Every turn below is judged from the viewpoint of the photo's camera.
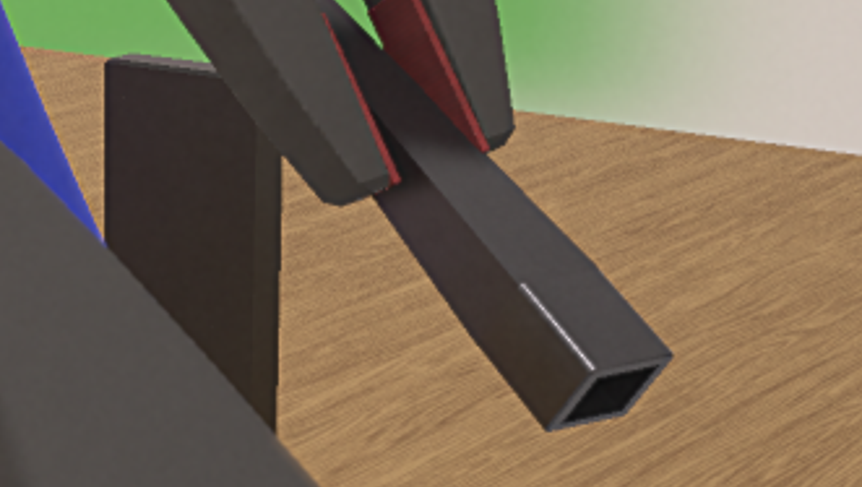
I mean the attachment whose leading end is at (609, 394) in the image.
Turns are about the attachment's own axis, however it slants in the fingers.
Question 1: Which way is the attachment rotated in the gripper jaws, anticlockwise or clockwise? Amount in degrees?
Clockwise, 16°
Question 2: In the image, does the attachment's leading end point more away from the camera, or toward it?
Toward
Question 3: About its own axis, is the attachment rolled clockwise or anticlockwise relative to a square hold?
Clockwise
